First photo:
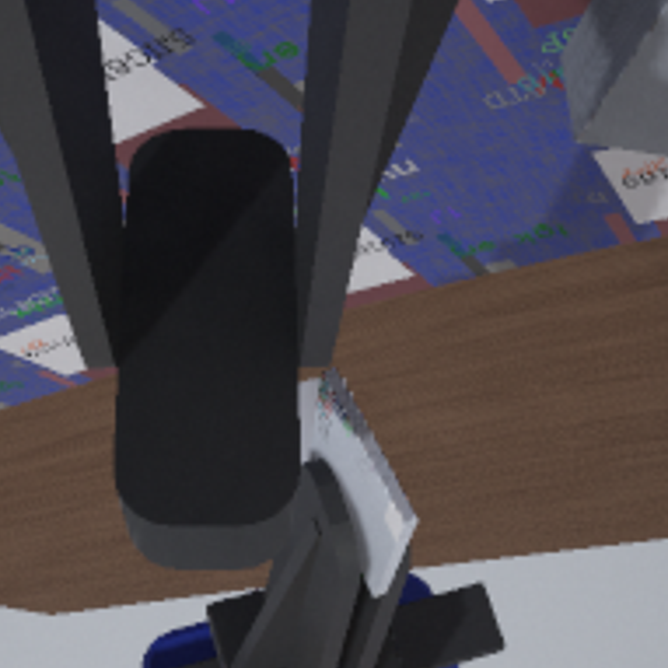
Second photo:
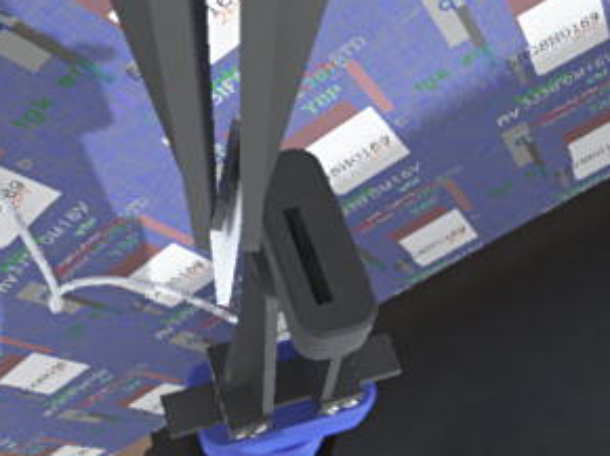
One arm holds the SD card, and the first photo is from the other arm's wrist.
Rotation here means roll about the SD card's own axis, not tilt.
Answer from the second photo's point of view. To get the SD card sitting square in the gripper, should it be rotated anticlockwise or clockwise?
Anticlockwise
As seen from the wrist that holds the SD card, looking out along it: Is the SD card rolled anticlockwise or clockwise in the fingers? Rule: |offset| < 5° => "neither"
Clockwise
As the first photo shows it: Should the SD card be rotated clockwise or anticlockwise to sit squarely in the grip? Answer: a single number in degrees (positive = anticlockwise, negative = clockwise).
-8
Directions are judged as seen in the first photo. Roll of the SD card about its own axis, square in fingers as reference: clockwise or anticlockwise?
Anticlockwise
